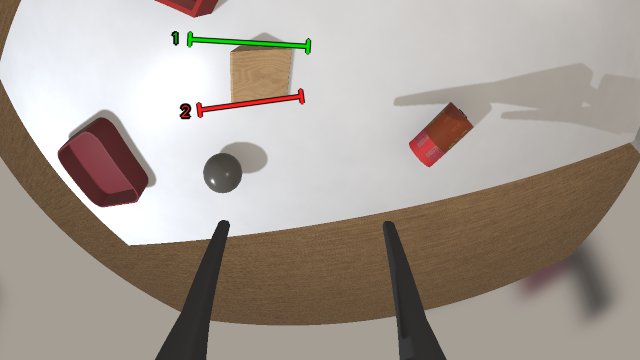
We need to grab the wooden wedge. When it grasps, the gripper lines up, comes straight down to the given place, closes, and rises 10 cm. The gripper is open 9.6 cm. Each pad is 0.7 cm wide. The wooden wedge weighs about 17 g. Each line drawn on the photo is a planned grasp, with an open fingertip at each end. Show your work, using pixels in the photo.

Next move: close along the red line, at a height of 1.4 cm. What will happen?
Open fingertips: (199, 110) and (301, 96)
Way in: clear.
The fingers overlap it by 0.8 cm from their tips.
They meet a corner or a slope.
That's too steep for friction to hold.
Answer: It slips out as the fingers close.
